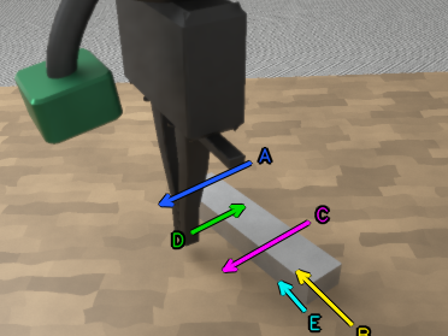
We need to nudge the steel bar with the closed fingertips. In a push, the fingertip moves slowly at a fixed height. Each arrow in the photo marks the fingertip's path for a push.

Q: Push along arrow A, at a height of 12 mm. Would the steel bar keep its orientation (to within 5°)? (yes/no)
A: no
